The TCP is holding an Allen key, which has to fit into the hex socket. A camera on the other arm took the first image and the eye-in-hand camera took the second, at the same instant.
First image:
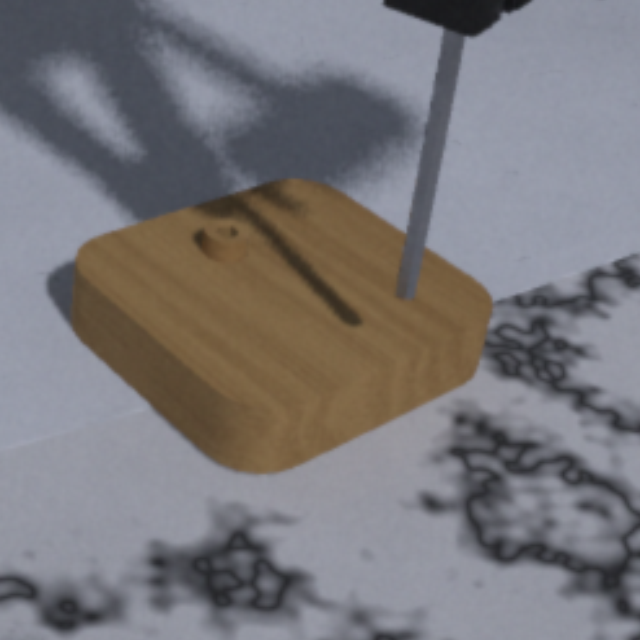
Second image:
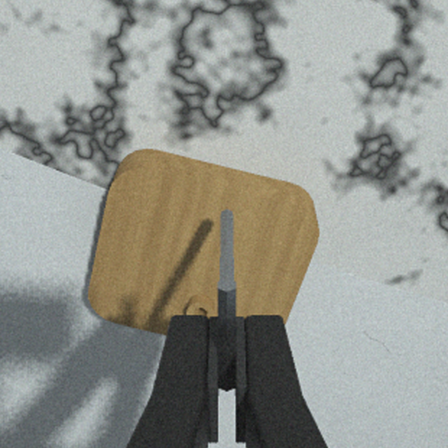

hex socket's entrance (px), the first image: (227, 230)
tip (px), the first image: (404, 294)
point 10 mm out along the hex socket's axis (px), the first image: (232, 186)
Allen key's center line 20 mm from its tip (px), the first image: (423, 197)
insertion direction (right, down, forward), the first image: [-0.12, 0.90, 0.42]
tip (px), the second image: (226, 214)
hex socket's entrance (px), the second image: (200, 313)
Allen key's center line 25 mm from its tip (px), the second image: (226, 264)
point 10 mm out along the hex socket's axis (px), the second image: (198, 332)
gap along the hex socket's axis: 10 mm
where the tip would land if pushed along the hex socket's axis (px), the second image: (227, 197)
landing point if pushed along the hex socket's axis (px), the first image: (394, 340)
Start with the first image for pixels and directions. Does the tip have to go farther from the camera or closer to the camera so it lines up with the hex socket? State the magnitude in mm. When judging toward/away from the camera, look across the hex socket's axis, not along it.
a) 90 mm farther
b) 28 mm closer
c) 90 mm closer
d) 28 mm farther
d
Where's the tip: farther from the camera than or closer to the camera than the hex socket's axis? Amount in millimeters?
28 mm closer
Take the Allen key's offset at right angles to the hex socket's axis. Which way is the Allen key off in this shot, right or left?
It's off to the right.
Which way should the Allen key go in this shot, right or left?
It should go left.
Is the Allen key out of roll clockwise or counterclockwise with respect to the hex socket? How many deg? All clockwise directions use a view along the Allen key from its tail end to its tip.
Unclear from this view: somewhere between 12.0° clockwise and 19.0° counterclockwise. A closer look or another angle would help.
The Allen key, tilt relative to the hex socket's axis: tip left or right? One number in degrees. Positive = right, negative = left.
+0.5
